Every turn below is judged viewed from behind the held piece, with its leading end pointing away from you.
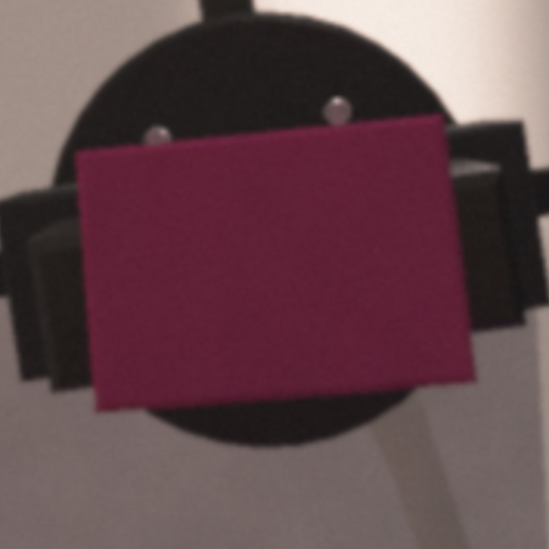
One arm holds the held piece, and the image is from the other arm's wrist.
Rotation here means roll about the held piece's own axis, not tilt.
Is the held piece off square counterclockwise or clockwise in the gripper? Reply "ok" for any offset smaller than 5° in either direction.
ok

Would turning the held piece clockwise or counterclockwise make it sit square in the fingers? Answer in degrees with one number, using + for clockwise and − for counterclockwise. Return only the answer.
+3
